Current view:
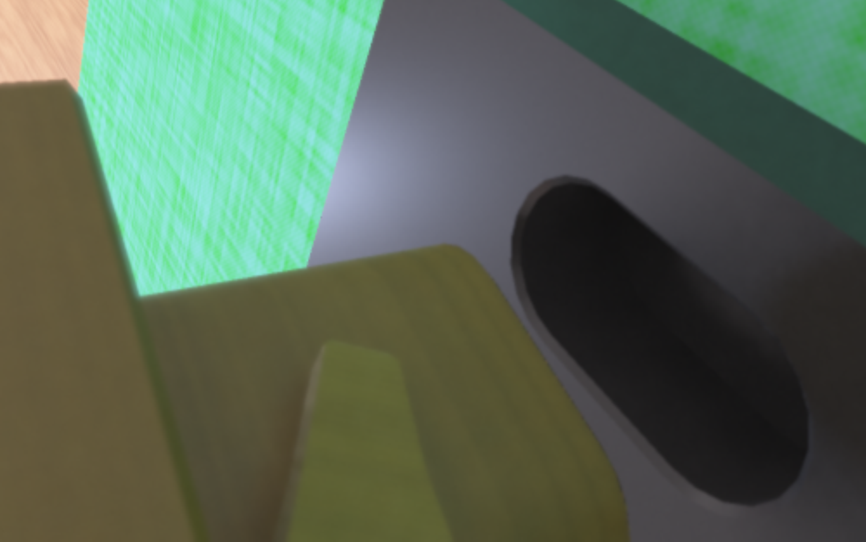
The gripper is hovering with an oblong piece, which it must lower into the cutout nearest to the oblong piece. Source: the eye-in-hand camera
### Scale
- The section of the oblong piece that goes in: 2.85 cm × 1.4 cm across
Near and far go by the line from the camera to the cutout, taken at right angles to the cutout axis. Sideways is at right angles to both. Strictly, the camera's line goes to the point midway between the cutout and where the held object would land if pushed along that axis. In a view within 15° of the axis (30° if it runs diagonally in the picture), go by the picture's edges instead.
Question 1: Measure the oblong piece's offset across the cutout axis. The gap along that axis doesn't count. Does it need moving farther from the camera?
No.

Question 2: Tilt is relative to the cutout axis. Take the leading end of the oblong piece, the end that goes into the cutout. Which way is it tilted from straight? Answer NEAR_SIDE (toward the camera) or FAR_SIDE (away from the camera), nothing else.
NEAR_SIDE

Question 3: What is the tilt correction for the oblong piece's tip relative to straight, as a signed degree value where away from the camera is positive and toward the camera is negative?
+3°

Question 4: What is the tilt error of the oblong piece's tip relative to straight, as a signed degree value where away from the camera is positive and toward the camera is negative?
-3°

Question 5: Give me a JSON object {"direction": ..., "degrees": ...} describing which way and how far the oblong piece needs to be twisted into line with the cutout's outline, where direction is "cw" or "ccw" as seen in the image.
{"direction": "ccw", "degrees": 12}

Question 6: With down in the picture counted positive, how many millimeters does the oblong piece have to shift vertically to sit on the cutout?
-3 mm
